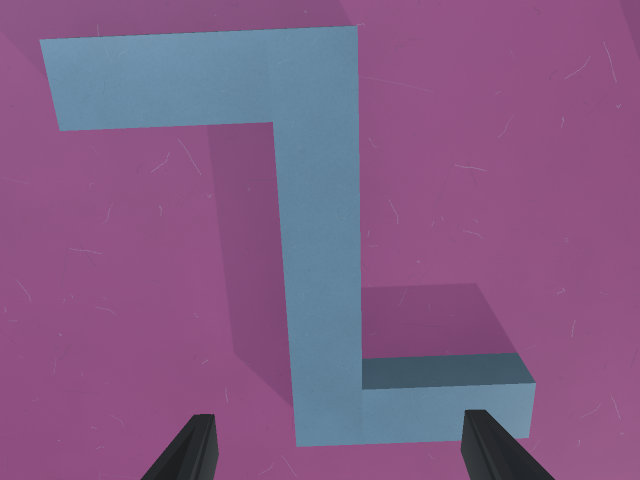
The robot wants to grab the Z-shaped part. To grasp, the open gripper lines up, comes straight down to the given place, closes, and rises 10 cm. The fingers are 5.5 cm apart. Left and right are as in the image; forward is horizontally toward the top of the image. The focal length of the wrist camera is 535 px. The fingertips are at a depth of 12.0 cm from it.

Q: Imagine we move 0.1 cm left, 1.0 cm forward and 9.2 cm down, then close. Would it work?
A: Yes.
